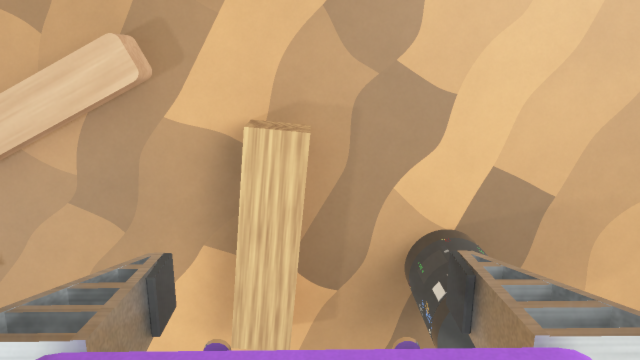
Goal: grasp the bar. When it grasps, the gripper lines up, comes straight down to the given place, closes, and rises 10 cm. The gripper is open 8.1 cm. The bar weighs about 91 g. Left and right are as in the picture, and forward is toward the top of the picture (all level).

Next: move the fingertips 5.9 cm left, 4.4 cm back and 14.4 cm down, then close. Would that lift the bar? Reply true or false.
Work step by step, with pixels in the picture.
Open fingertips: [149, 238] and [281, 237]
Their height above the table: 1.3 cm
Way in: a finger hits the bar at [282, 235].
Answer: false
